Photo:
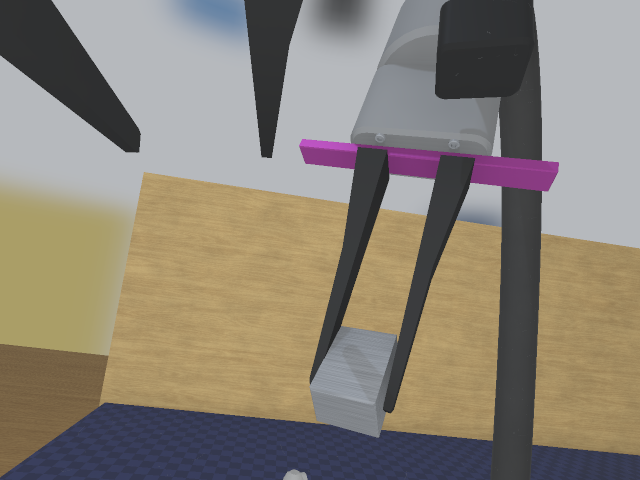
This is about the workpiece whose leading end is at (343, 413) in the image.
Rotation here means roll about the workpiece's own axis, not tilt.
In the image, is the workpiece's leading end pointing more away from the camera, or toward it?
toward
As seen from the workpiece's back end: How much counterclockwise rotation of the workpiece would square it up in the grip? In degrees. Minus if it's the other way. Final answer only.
8
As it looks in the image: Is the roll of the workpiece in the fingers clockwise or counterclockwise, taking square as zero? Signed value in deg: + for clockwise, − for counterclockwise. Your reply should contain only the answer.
-8
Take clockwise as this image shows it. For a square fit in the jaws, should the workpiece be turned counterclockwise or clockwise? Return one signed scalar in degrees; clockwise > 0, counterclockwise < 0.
8
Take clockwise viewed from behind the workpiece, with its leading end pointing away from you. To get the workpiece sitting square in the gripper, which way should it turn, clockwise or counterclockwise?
counterclockwise
